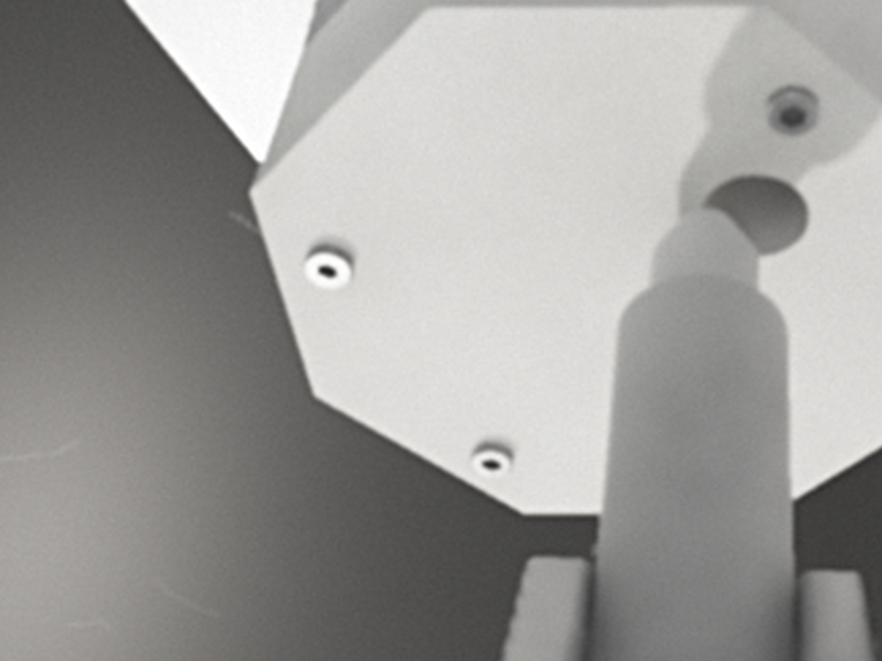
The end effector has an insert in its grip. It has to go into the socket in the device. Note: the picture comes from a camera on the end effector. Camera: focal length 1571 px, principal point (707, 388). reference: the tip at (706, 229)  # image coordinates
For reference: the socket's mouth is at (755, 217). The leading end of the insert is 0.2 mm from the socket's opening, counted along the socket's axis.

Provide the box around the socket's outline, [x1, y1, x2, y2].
[700, 174, 810, 257]
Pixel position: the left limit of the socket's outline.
(700, 215)
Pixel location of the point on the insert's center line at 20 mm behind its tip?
(700, 395)
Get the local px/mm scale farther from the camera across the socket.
8.5
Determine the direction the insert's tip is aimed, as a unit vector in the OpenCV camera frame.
[0.02, -0.74, 0.67]
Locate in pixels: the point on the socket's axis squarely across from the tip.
(755, 218)
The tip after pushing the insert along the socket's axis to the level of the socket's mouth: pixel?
(706, 228)
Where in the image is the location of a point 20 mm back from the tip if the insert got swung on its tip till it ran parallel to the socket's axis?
(698, 394)
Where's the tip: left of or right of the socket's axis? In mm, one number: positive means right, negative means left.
-4.4
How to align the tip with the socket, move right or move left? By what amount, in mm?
4.4 mm right
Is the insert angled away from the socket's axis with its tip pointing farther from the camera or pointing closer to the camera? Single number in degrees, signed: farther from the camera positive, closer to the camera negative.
0
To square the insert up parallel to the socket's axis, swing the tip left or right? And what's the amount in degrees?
1° right
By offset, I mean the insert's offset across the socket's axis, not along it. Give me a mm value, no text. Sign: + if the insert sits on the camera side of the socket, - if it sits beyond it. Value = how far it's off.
-1.5
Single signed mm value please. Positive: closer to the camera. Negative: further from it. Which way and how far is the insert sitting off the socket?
-1.5
